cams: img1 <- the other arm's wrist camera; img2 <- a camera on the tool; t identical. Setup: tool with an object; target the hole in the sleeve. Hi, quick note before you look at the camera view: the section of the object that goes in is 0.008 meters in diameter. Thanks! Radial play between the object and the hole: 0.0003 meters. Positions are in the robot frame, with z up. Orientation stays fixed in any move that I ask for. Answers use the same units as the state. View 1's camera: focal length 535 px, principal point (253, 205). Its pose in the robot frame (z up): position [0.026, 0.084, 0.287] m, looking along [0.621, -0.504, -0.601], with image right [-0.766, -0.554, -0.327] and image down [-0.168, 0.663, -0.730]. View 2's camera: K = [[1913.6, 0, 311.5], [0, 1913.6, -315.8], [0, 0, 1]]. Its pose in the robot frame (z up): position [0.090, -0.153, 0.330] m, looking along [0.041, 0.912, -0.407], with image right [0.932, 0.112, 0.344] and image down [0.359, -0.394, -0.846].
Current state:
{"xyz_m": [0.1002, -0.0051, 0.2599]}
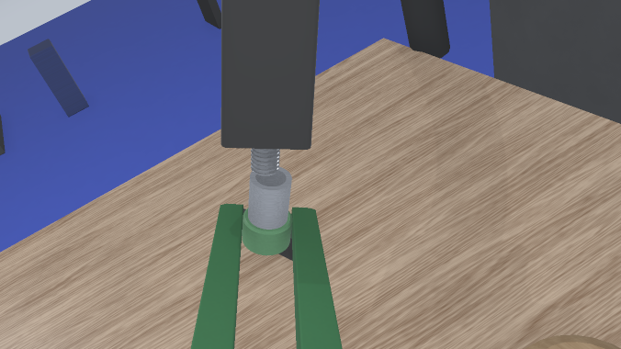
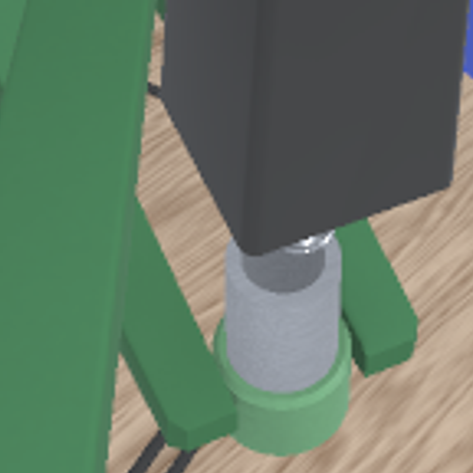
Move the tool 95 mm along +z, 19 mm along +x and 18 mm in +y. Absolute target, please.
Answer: [0.1192, 0.0129, 0.3549]
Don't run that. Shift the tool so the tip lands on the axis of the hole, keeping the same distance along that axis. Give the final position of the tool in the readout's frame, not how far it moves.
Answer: [0.0992, -0.0067, 0.2592]
